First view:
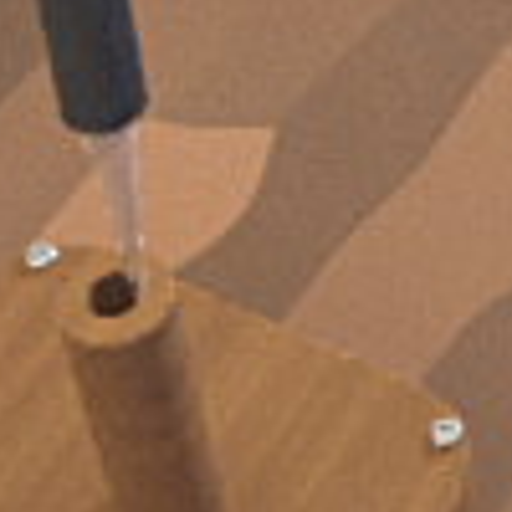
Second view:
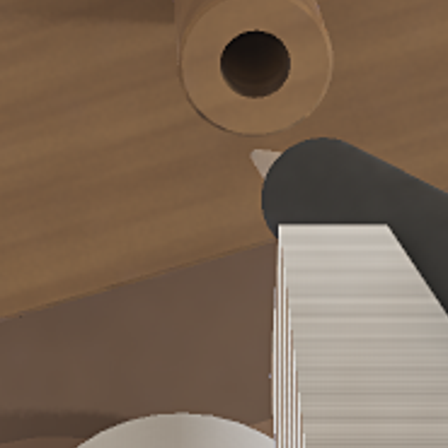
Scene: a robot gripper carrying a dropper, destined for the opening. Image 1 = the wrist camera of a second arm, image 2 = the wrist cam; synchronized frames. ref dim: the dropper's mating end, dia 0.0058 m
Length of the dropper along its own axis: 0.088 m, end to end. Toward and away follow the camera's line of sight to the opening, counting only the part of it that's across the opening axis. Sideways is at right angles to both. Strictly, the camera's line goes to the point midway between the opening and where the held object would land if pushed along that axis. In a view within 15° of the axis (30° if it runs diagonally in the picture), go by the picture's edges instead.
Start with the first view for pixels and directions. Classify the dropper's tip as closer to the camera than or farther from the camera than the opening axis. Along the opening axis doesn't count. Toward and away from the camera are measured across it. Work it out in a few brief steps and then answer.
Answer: The first view: tip at (141, 298), opening at (113, 294)
The second view: tip at (257, 155), opening at (255, 64)
Let g be the gap along the axis, d the offset away from the first view's camera, and s the offset to the right in the first view
s ≈ 2.8 mm
In the first view it looks -1.3 mm out along the axis: 0.62 g + 0.79 d - 0.01 s = -1.3
In the second view it looks 7.9 mm out along the axis: 0.25 g - 0.78 d + 0.57 s = 7.9
Solving: g = 5.9 mm, d = -6.2 mm
=> Closer
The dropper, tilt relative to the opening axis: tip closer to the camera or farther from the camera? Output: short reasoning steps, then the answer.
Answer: If it were straight, the dropper would be seen about 38° from end-on
It's seen about 50° from end-on
Its rear end leans 50 - 38 = 12° farther from the camera, so its tip points closer to the camera
=> Closer
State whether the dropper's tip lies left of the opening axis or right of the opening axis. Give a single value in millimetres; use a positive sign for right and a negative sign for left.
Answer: 2.8
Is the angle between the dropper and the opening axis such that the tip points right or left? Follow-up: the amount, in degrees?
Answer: Left, 3°
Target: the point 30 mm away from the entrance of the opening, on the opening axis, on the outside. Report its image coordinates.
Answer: (64, 121)
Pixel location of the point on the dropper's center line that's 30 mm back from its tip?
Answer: (98, 77)
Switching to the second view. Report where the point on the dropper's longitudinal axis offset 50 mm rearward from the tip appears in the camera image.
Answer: (401, 249)
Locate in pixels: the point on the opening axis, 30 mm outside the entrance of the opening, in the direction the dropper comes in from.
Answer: (274, 159)
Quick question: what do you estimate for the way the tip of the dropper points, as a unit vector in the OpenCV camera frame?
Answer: [-0.03, -0.12, 0.99]
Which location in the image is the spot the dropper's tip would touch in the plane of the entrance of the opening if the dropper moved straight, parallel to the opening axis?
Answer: (253, 137)
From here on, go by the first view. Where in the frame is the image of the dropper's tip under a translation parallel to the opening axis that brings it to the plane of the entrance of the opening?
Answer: (149, 329)
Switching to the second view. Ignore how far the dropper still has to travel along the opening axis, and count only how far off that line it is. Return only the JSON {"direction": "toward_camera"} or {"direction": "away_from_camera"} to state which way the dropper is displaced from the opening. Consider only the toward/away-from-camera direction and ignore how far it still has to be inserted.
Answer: {"direction": "away_from_camera"}
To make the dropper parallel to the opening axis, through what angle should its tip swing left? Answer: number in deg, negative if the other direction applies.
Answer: -9
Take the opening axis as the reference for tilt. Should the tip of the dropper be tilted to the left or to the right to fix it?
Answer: The tip should be tilted to the right.
